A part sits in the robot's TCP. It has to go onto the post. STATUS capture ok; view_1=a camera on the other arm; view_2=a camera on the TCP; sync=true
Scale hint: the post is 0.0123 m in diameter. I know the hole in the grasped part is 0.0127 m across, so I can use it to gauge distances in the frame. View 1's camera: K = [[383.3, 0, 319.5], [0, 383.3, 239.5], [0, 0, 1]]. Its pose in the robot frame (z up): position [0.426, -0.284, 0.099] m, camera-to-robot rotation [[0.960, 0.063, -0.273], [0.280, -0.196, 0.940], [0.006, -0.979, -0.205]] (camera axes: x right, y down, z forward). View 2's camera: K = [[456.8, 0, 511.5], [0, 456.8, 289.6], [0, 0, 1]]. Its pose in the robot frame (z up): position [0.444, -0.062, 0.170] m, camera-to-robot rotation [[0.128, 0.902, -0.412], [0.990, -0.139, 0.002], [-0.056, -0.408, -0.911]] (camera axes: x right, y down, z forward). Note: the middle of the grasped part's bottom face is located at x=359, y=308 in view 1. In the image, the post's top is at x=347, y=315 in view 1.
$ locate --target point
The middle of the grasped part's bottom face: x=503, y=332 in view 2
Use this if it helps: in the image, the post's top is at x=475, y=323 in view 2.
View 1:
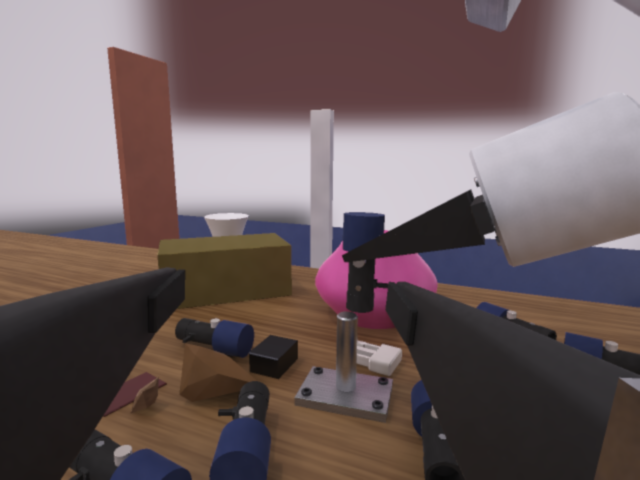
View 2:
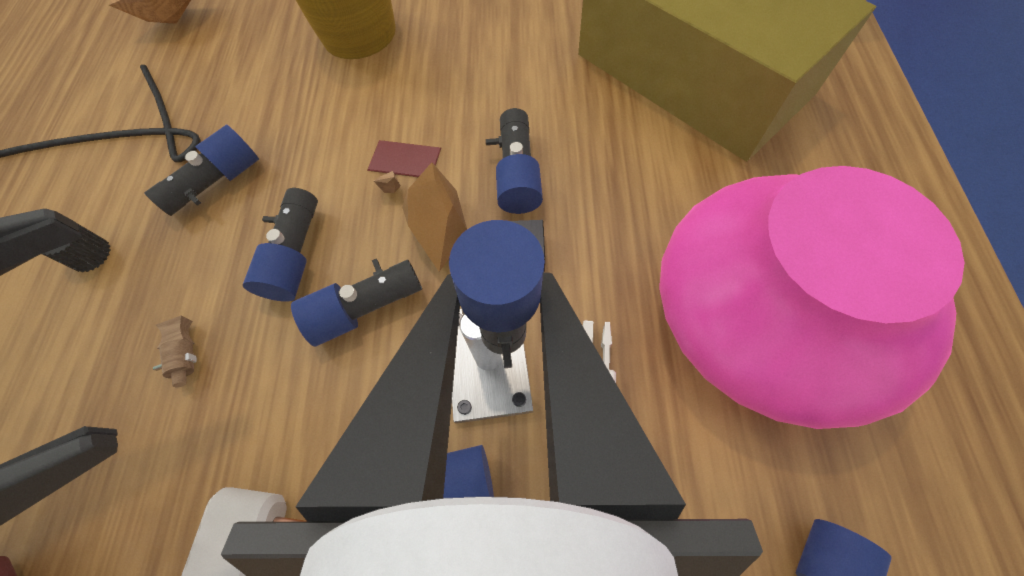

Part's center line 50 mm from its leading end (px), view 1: x=363, y=226
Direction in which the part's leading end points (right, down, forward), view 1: [-0.03, 0.99, 0.17]
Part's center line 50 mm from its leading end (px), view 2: x=497, y=272
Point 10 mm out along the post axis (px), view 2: x=471, y=313
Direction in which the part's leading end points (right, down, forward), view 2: [0.01, 0.40, 0.91]
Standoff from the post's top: 1.0 mm
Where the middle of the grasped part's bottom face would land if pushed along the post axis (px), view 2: x=503, y=333
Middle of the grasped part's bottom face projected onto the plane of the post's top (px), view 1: x=359, y=309

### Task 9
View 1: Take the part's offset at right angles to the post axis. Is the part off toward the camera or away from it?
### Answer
away

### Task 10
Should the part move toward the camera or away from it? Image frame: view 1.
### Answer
toward

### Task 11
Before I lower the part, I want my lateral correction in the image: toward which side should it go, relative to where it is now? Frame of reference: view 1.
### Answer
The left.

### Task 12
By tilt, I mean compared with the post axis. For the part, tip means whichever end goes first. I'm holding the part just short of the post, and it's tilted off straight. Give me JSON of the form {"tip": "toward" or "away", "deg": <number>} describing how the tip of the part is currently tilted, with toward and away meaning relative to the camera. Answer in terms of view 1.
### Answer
{"tip": "toward", "deg": 2.3}

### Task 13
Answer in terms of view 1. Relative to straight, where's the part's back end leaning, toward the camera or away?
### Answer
It's leaning away from the camera.

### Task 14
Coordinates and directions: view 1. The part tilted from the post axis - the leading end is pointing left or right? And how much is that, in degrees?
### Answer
Left, 1.0°

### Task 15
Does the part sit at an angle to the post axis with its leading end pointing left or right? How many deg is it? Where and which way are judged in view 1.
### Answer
Left, 1.0°
